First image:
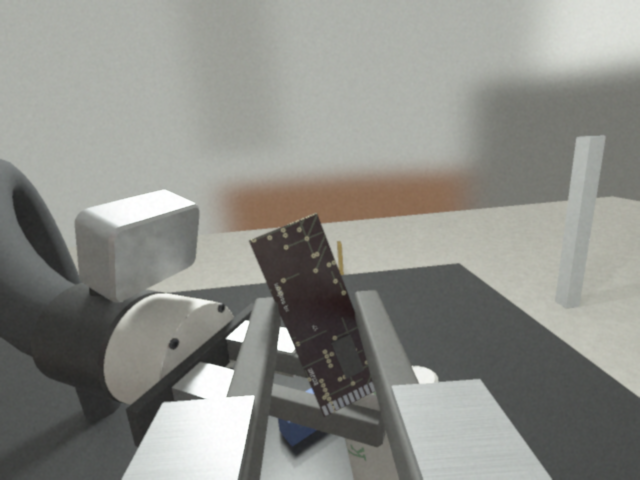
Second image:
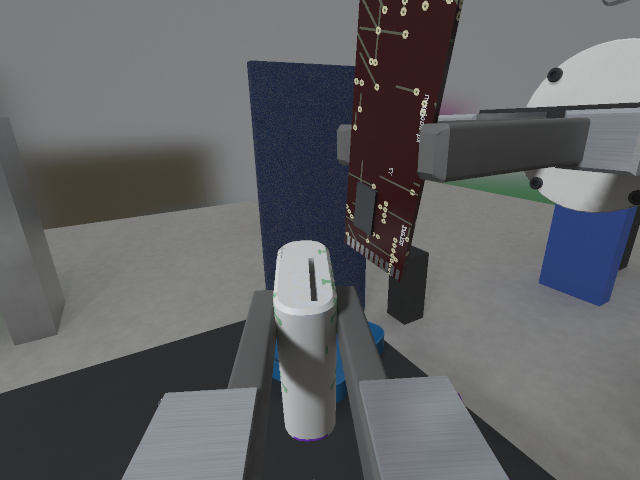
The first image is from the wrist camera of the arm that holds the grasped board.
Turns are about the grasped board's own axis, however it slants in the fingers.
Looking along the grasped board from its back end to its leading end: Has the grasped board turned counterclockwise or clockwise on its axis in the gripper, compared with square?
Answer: counterclockwise
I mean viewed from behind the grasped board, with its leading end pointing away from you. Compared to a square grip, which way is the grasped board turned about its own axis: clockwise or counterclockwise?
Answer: counterclockwise
